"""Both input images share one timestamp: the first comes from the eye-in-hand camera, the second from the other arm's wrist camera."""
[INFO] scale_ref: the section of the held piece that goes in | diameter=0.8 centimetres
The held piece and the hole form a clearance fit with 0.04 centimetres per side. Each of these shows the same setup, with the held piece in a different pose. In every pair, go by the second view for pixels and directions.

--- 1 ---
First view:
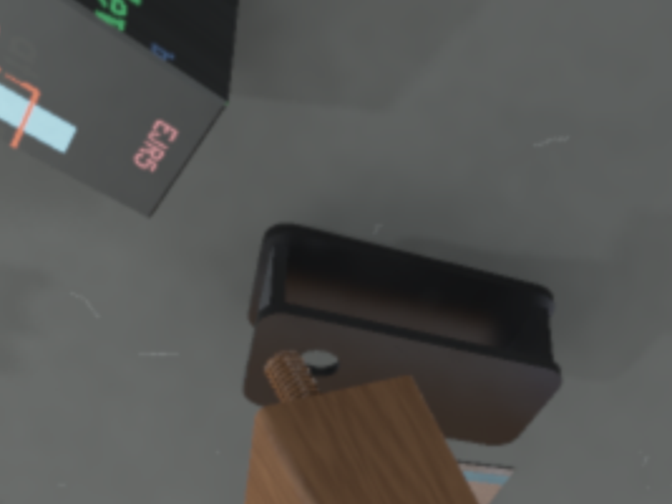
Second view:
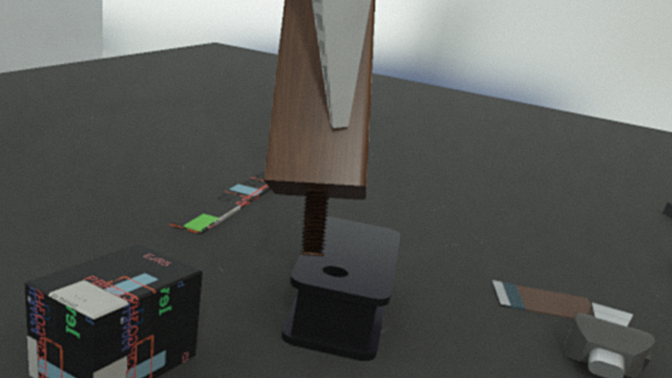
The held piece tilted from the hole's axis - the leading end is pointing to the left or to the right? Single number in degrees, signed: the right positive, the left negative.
6
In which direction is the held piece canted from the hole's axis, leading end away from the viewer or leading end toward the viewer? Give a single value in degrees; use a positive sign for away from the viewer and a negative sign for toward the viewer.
-25

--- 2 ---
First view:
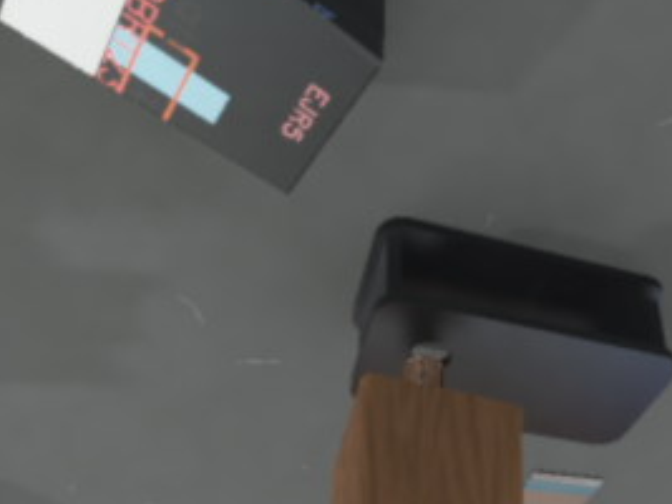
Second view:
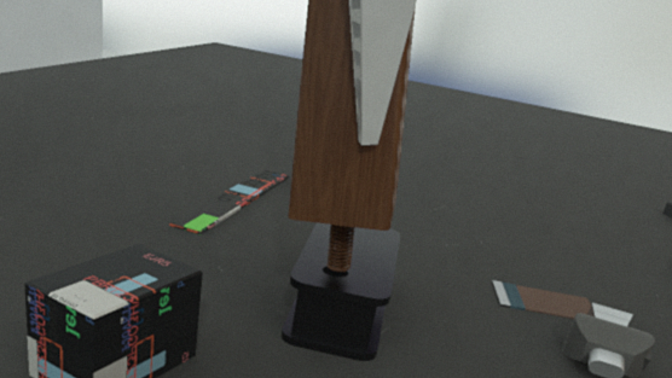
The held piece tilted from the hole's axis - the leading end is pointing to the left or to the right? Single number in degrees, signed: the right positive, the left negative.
5
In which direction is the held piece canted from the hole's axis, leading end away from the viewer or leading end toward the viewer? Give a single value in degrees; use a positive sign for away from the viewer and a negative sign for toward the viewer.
2

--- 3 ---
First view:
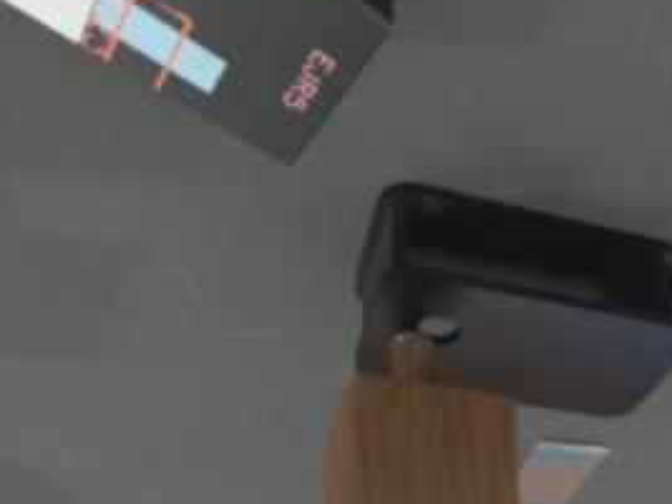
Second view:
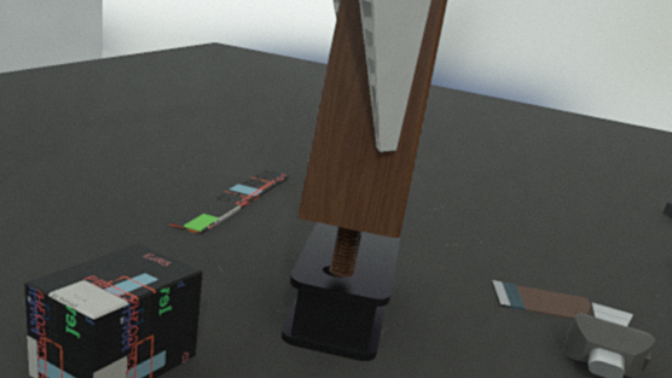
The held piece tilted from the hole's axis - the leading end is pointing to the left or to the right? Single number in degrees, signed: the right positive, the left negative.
0
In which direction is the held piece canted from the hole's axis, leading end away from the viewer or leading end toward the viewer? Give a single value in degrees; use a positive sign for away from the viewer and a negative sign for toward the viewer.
0
